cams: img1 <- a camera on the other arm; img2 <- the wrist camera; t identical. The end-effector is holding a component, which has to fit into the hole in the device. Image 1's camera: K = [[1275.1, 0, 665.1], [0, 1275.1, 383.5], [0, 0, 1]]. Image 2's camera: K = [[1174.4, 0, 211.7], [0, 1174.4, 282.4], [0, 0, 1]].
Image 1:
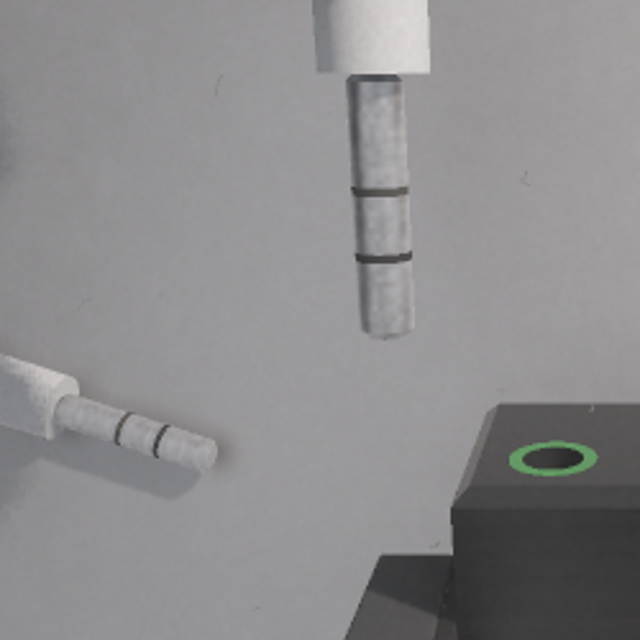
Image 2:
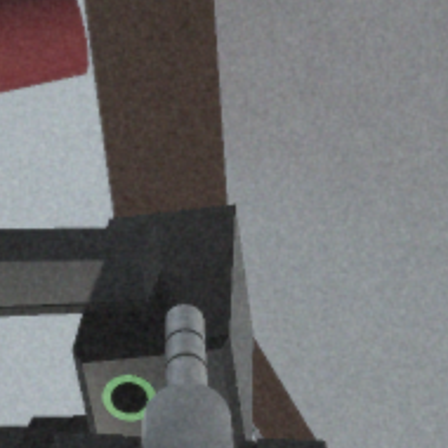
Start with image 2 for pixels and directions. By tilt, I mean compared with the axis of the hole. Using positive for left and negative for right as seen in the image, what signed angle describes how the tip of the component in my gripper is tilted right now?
4°
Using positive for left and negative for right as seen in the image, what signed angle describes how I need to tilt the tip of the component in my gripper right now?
-4°
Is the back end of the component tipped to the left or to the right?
right
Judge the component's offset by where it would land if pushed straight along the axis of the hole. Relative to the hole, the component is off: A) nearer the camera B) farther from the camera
A
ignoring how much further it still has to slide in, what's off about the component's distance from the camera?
it's too close
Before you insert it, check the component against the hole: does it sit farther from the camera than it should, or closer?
Closer
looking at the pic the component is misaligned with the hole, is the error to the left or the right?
to the right
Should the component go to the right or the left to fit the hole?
It should go to the left.
